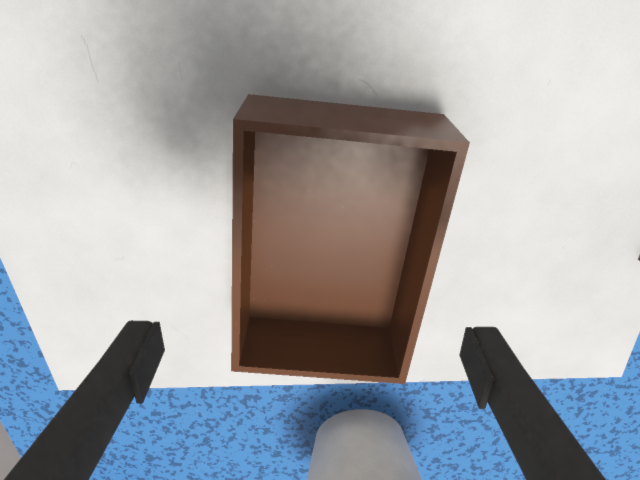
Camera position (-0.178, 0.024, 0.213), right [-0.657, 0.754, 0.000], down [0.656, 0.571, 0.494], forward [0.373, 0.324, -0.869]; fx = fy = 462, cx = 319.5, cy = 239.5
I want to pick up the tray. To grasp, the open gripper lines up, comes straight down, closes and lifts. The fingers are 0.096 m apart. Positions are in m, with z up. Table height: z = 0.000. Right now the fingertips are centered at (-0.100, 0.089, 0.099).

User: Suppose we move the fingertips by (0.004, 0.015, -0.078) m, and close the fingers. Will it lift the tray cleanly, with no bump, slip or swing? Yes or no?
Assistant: Yes

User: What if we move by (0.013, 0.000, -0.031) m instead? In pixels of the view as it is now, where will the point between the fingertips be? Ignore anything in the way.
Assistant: (292, 303)

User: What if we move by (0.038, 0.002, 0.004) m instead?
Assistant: (246, 411)
